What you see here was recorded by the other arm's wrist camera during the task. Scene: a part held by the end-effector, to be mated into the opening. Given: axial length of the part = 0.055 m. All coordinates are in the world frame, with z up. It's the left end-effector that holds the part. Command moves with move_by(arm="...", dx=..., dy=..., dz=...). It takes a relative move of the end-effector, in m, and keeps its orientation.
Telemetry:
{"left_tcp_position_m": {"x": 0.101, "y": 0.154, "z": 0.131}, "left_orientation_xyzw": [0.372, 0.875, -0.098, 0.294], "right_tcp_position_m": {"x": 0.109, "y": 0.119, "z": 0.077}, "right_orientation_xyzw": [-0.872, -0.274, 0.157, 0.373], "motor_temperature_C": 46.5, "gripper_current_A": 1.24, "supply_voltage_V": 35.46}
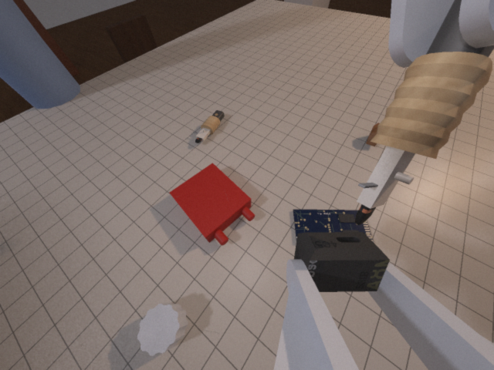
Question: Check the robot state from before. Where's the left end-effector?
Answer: {"x": 0.101, "y": 0.154, "z": 0.131}
